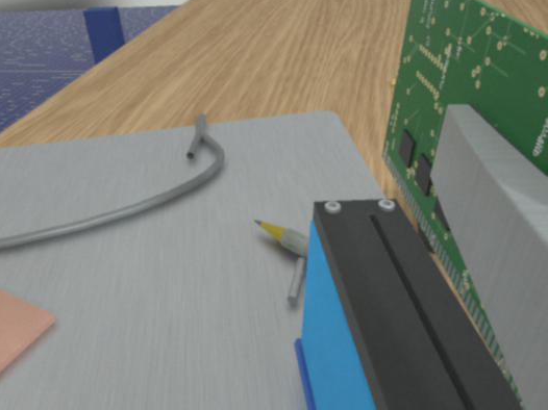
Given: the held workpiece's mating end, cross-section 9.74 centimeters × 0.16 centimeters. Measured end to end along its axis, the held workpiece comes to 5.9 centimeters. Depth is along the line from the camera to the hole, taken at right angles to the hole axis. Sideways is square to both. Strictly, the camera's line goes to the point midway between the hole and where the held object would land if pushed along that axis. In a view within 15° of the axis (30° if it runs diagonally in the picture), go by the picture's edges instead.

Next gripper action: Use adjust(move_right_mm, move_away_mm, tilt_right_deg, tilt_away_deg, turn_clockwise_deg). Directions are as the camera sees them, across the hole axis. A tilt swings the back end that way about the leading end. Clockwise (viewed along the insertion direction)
adjust(0.2, -0.1, -2, 0, -2)
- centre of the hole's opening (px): [425, 320]
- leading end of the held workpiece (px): [440, 256]
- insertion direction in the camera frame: [0.02, 0.87, 0.49]
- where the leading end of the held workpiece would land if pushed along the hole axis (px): [424, 320]
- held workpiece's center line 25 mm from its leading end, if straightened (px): [461, 167]
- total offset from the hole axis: 0.3 mm
